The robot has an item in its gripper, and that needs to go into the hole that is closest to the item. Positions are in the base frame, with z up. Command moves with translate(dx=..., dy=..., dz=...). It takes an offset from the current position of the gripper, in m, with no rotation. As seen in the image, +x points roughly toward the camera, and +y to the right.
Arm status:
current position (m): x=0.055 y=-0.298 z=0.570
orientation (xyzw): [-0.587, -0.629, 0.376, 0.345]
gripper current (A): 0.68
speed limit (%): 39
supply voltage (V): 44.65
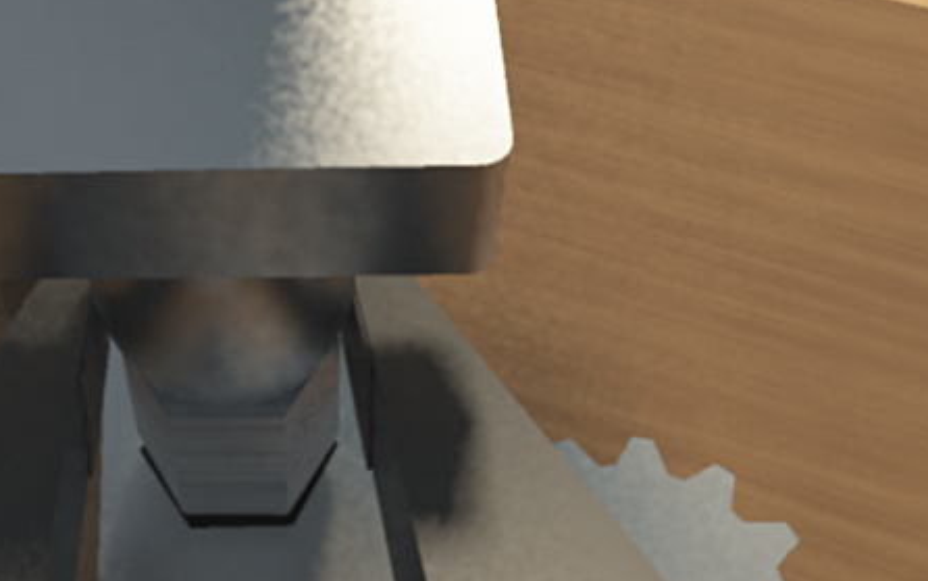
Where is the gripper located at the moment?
x=0.055 y=-0.298 z=0.570
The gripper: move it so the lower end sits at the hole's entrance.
translate(dx=0.000, dy=0.000, dz=-0.002)
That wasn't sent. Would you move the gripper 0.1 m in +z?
translate(dx=0.000, dy=0.000, dz=0.100)
